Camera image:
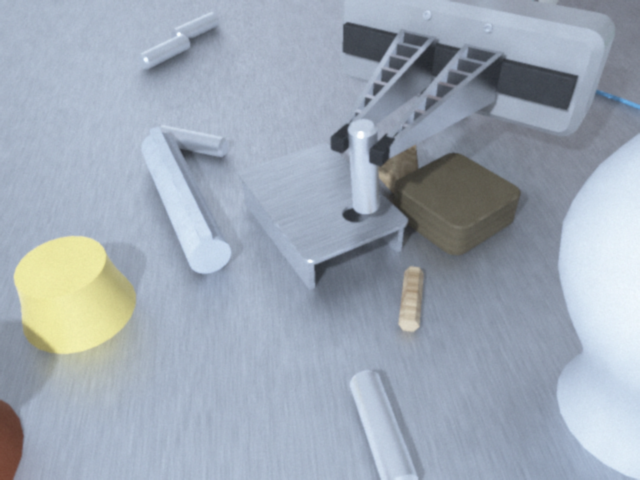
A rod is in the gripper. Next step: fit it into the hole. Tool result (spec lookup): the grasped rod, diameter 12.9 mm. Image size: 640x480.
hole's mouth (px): (355,213)
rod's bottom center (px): (366,207)
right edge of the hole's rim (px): (369,214)
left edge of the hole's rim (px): (341,213)
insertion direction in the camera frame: [0.02, 0.74, 0.68]
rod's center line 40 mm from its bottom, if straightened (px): (369,138)
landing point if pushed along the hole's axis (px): (365,223)
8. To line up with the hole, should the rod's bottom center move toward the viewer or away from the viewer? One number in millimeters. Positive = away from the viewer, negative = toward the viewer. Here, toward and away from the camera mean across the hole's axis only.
7
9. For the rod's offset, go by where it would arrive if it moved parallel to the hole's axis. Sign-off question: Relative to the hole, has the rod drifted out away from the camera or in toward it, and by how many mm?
In toward the camera, 7 mm
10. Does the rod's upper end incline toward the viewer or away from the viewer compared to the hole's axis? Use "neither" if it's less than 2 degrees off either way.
toward
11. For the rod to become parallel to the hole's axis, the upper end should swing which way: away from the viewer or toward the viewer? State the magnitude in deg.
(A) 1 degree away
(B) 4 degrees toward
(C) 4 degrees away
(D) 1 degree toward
C
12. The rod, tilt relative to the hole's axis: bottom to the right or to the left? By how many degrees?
right, 4 degrees
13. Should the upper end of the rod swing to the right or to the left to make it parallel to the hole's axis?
right
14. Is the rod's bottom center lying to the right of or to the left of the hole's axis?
right
